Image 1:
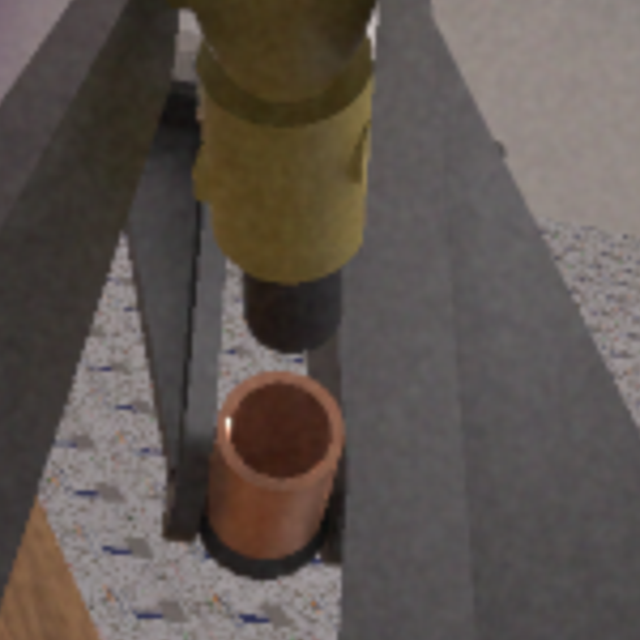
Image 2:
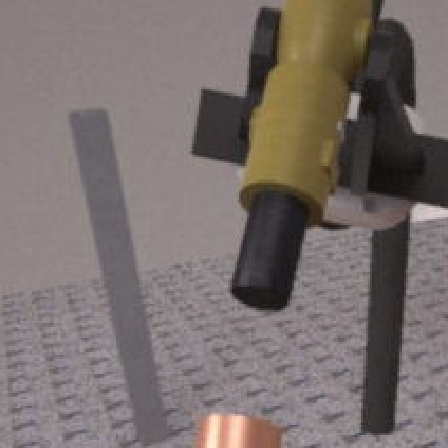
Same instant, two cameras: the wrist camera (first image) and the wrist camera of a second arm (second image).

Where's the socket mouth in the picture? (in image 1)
(280, 428)
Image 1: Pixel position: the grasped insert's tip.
(293, 311)
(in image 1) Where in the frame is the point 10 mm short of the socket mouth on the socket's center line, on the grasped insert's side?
(288, 390)
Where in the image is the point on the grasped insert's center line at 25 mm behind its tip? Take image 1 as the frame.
(289, 185)
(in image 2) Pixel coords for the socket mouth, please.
(239, 426)
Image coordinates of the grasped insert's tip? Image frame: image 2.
(259, 298)
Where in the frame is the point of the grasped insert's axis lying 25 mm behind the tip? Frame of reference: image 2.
(286, 183)
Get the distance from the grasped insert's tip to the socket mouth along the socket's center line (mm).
25
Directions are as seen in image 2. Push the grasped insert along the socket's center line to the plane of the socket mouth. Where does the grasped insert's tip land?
(245, 424)
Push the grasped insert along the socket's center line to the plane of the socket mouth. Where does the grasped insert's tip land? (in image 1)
(272, 413)
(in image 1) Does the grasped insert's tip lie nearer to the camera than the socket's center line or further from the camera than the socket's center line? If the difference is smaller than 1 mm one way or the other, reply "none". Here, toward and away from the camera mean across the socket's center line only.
further
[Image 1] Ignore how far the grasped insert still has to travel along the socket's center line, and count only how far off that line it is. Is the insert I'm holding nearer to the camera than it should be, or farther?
It's farther than it should be.
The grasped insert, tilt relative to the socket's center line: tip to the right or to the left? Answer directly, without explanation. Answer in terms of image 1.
right
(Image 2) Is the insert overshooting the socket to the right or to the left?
right
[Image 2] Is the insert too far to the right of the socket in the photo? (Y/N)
Y
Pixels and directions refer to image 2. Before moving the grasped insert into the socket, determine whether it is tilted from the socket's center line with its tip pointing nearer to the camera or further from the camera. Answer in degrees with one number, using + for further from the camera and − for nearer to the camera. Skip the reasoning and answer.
+1
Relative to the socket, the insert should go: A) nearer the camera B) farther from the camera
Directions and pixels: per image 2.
B
